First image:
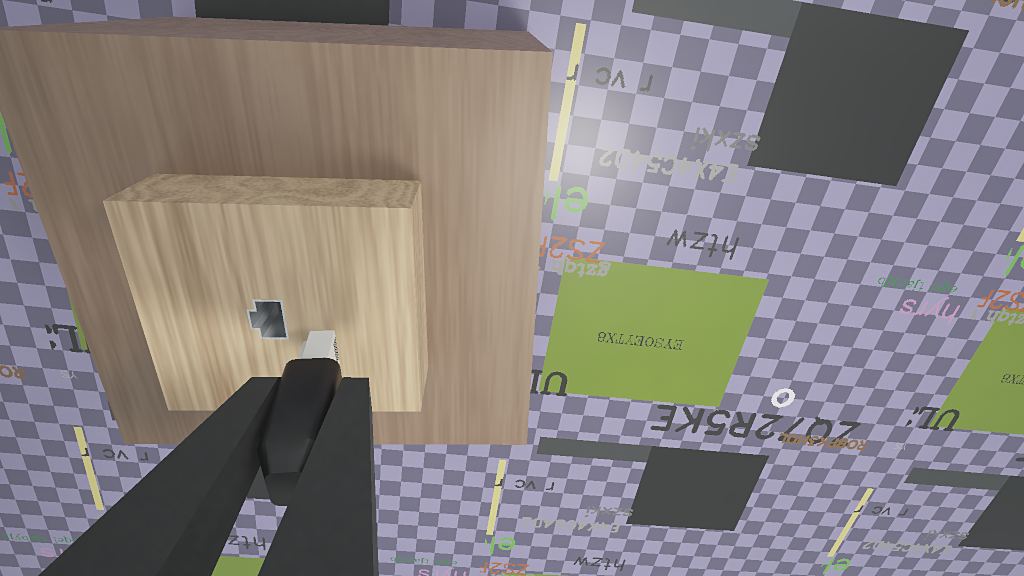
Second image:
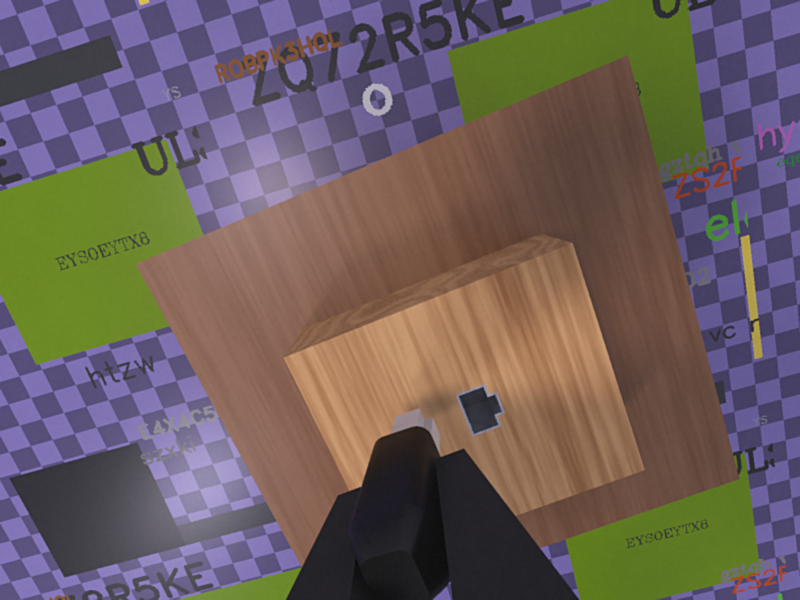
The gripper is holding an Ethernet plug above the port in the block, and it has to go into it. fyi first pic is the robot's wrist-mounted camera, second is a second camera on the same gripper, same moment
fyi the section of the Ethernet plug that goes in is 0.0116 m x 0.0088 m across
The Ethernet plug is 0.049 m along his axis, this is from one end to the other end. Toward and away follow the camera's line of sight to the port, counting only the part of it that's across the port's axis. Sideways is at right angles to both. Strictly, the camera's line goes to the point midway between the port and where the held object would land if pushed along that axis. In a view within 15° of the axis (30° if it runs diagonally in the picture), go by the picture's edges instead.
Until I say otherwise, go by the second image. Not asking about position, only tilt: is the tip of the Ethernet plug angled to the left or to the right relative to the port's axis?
right

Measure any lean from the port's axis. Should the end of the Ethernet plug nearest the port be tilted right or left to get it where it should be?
left
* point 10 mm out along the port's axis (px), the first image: (258, 338)
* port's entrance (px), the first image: (271, 319)
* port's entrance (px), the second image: (478, 410)
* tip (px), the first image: (325, 346)

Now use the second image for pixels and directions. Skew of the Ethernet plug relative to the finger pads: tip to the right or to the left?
right
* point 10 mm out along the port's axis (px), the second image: (485, 429)
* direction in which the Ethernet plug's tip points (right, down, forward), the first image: [-0.13, -0.53, 0.84]
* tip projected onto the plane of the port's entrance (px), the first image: (331, 333)
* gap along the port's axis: 7 mm

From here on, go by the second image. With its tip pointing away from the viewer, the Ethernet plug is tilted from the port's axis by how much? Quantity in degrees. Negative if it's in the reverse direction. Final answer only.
+4

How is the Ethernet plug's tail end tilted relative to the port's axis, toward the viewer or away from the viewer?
toward
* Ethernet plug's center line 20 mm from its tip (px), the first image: (312, 395)
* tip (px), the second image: (416, 431)
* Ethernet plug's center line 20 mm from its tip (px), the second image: (409, 476)
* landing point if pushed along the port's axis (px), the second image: (414, 418)
